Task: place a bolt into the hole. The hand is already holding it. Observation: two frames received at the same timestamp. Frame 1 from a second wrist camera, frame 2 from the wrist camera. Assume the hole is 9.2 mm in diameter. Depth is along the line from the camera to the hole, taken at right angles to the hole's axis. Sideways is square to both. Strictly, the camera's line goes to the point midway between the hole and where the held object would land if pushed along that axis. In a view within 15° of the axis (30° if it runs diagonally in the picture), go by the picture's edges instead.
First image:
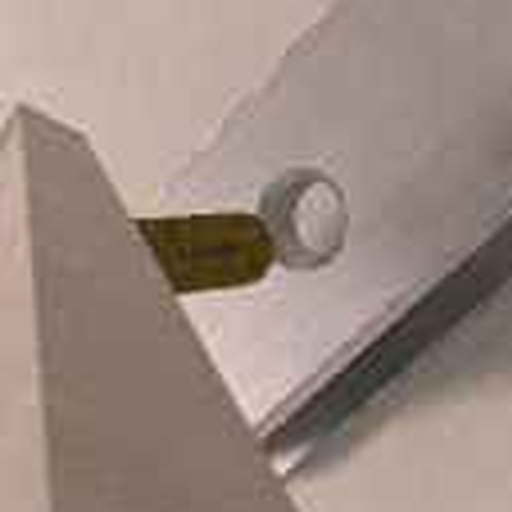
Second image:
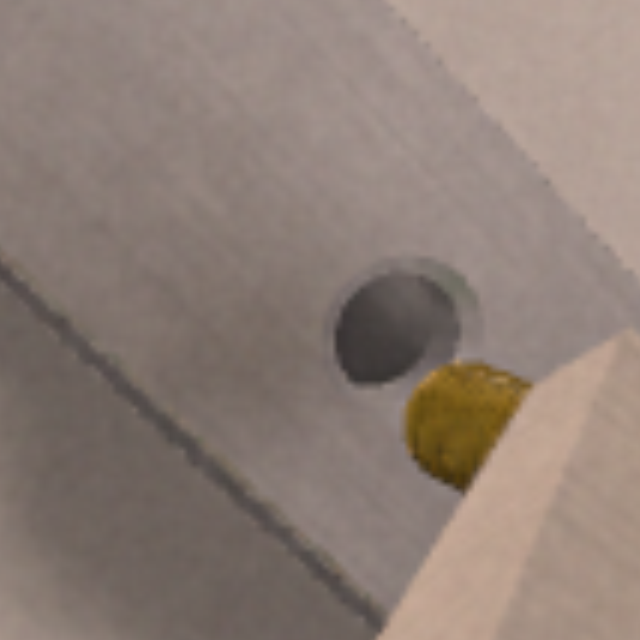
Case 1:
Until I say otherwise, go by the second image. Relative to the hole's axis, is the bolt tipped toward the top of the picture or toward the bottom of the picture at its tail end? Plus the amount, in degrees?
0.0 degrees
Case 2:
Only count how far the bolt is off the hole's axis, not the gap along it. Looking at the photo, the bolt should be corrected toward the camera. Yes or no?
No
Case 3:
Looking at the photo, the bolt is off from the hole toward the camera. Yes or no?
Yes
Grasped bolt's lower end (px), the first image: [243, 248]
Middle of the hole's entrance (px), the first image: [301, 220]
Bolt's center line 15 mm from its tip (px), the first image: [163, 257]
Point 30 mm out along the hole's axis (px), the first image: [153, 232]
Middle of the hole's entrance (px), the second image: [404, 337]
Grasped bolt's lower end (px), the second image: [459, 419]
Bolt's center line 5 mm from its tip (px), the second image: [487, 433]
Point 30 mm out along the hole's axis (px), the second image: [570, 408]
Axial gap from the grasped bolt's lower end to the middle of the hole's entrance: 17.2 mm
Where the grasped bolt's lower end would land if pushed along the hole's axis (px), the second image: [373, 378]
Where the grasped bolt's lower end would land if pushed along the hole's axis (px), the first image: [322, 240]
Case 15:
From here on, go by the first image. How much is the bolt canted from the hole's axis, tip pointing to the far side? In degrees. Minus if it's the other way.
0.0
